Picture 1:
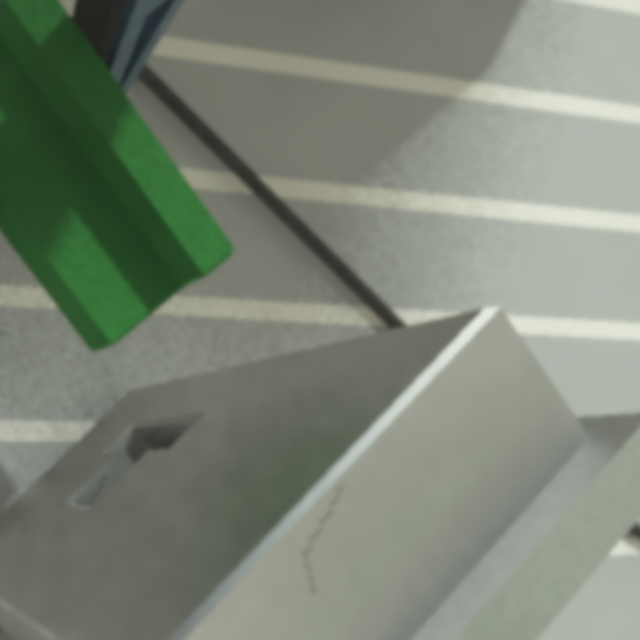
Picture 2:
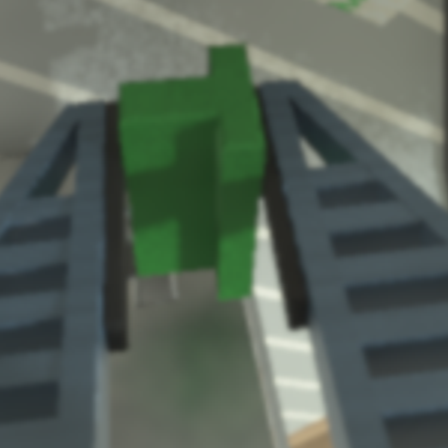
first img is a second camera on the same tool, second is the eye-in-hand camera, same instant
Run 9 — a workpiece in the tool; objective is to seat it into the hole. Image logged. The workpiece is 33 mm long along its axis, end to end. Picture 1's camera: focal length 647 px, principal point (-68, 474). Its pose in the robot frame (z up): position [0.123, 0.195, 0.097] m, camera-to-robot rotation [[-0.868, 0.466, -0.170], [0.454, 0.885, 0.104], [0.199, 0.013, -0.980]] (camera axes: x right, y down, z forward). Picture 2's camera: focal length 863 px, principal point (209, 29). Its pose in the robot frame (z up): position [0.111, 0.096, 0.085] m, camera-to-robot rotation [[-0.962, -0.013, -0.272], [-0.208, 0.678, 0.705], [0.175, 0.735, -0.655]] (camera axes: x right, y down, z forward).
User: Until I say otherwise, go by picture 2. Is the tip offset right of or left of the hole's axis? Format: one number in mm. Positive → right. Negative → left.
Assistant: +10.3
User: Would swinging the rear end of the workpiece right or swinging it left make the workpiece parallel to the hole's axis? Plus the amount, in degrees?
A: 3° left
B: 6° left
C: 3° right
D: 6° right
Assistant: A
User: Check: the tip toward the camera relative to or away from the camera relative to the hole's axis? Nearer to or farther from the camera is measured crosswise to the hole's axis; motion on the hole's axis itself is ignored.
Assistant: Toward
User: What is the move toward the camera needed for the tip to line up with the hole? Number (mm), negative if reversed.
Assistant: -8.3
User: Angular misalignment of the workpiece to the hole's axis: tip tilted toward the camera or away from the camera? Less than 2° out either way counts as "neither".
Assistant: neither
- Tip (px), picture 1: (151, 310)
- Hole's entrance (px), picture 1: (121, 461)
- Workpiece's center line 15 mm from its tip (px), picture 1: (69, 199)
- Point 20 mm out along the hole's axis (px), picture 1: (17, 336)
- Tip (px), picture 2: (191, 253)
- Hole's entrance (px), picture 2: (116, 258)
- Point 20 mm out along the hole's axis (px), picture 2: (97, 187)
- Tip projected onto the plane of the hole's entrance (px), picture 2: (196, 294)
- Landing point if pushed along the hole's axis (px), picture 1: (220, 397)
